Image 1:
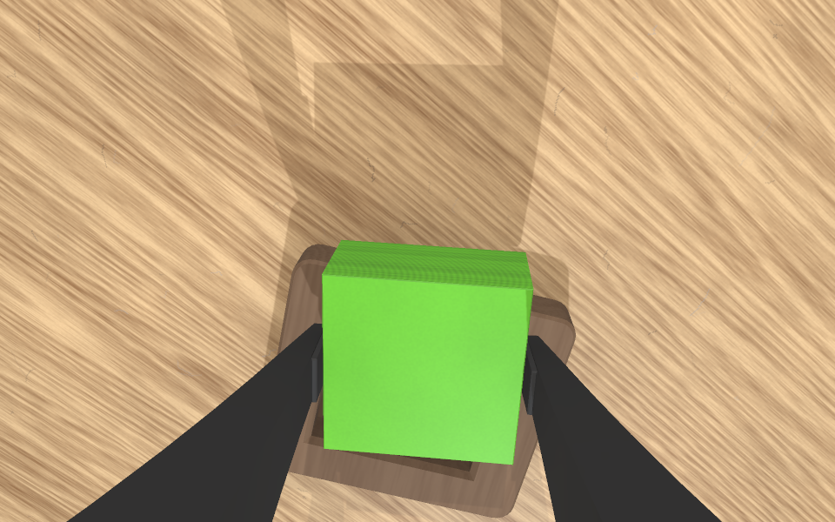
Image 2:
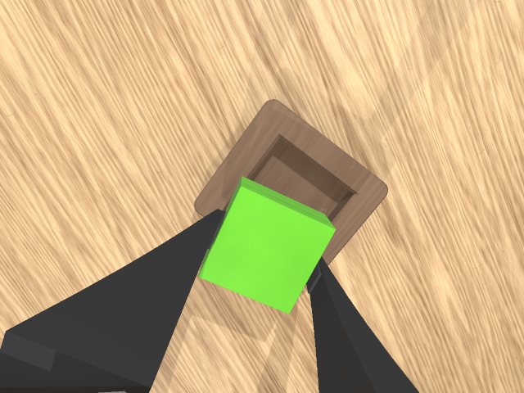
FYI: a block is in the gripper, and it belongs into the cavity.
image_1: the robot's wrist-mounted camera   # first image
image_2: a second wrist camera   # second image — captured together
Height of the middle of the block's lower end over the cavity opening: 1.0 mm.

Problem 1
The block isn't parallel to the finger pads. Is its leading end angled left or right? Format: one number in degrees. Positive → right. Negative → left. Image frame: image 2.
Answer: -2
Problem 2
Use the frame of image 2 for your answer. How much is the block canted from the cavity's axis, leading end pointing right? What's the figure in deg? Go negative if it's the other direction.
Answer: -1
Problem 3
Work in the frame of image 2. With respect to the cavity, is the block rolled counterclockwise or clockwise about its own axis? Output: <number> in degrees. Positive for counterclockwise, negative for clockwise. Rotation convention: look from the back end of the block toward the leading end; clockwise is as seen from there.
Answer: 11
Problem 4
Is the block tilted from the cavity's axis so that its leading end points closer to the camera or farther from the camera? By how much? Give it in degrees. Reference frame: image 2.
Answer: closer, 1°
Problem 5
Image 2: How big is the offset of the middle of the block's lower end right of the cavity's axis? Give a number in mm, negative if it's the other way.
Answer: -16.7
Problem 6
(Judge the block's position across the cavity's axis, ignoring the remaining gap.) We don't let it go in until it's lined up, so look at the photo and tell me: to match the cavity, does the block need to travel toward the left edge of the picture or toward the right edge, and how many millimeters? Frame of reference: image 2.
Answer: Toward the right edge, 16.7 mm
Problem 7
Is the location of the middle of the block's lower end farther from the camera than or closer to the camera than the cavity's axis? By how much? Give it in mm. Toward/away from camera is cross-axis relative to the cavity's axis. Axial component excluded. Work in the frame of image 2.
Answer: farther, 14.2 mm
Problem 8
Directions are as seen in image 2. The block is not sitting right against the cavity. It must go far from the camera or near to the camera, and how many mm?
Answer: Near to the camera, by 14.2 mm.
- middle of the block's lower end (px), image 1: (428, 328)
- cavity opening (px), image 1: (408, 389)
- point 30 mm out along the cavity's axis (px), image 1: (401, 452)
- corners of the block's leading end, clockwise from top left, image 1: (341, 239), (525, 251), (508, 410), (341, 396)
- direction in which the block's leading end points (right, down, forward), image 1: [0.08, -0.36, 0.93]
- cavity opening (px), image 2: (288, 204)
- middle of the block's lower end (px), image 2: (263, 235)
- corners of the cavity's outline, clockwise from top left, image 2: (279, 138), (354, 195), (297, 265), (223, 214)
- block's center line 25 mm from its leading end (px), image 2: (266, 253)
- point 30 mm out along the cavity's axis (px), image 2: (294, 220)
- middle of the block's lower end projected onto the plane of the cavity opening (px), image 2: (263, 234)
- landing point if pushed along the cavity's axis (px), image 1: (428, 326)
